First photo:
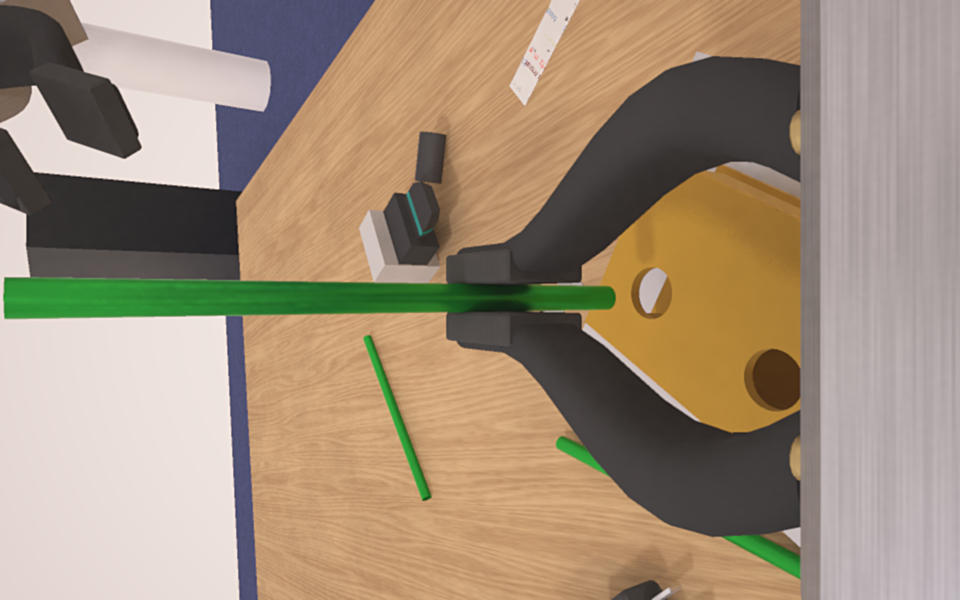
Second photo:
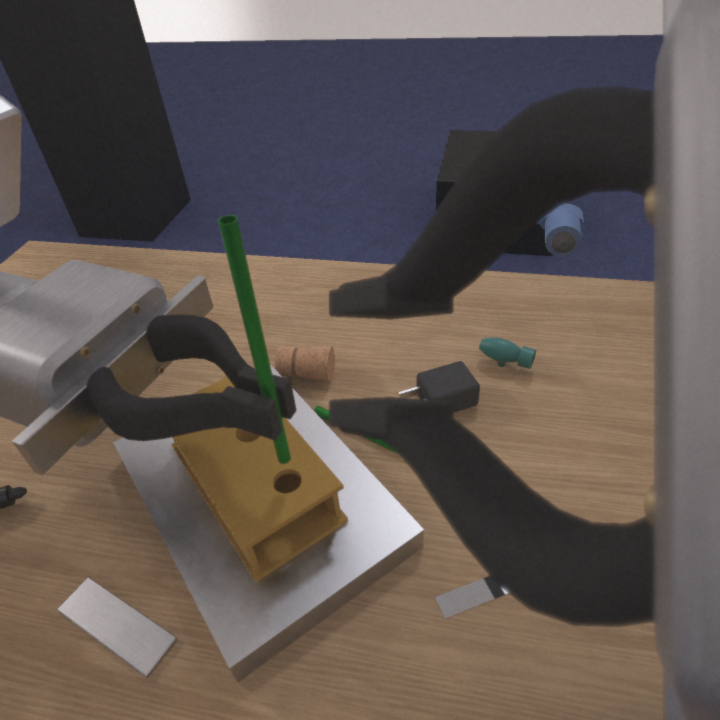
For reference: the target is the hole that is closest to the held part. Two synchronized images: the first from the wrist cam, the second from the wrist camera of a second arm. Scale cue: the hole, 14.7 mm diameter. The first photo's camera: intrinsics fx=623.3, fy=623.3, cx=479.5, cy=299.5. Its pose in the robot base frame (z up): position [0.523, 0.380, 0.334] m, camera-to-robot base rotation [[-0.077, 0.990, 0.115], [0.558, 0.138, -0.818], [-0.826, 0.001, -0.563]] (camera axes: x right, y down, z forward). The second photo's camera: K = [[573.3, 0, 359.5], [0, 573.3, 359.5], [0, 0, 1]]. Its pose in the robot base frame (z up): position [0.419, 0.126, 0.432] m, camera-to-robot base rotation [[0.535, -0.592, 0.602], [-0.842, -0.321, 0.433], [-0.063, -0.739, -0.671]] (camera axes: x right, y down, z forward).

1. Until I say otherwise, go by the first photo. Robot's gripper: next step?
It's lined up and straight, so slide it straight in.
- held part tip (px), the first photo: (607, 297)
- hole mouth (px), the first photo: (650, 293)
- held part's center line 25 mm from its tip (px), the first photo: (534, 297)
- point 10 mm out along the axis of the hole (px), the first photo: (626, 293)
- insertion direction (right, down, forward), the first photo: [0.83, 0.00, 0.56]
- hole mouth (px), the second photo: (287, 481)
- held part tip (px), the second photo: (284, 458)
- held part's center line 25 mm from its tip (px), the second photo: (276, 424)
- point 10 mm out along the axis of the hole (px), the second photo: (284, 468)
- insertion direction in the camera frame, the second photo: [0.06, 0.74, 0.67]
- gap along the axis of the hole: 16.9 mm
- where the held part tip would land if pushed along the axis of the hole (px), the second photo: (289, 479)
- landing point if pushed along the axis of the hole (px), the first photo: (649, 297)
